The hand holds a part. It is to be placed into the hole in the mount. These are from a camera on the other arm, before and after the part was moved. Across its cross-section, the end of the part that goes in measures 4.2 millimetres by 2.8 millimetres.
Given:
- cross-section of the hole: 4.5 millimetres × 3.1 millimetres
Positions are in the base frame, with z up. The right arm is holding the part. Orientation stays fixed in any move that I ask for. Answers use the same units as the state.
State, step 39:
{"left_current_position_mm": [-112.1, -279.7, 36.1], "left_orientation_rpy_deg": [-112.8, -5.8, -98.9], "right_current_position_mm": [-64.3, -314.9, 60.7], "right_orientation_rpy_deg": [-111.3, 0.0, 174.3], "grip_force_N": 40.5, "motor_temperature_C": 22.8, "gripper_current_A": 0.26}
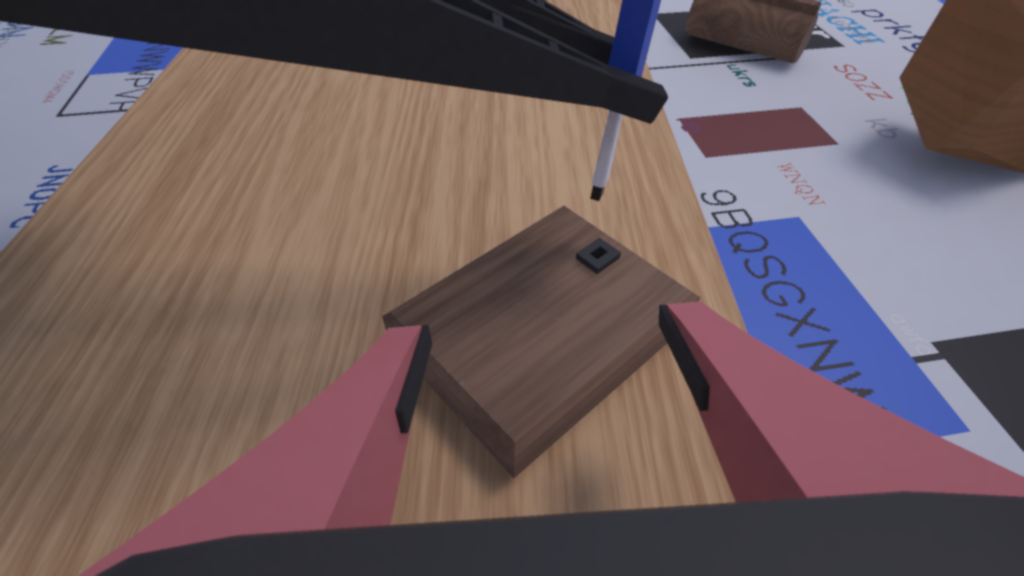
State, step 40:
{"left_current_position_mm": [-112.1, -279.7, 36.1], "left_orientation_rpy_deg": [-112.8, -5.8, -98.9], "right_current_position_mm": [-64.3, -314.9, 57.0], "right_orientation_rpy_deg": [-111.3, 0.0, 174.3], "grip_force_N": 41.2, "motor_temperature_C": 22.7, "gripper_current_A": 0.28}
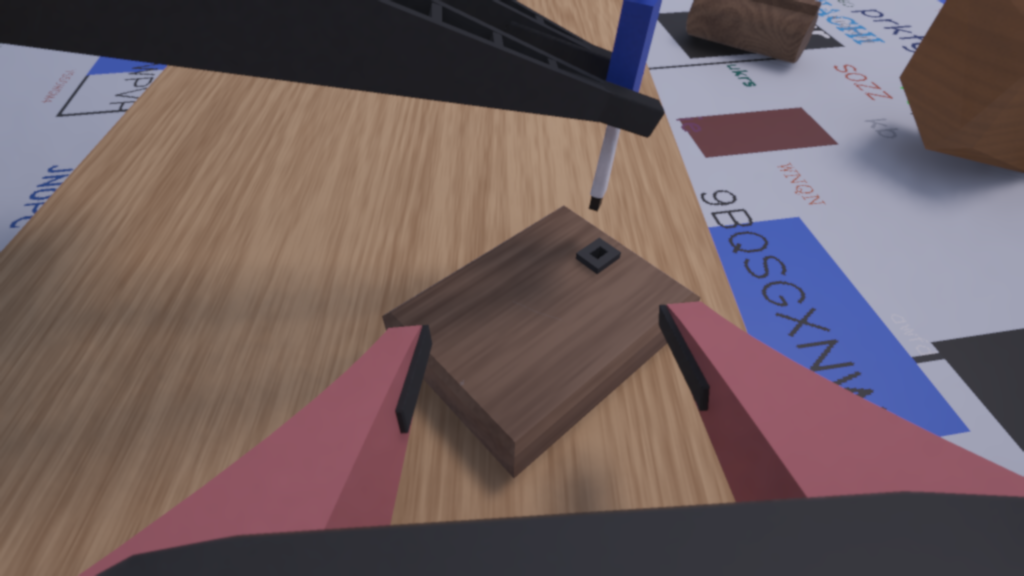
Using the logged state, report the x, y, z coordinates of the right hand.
[-64.3, -314.9, 57.0]
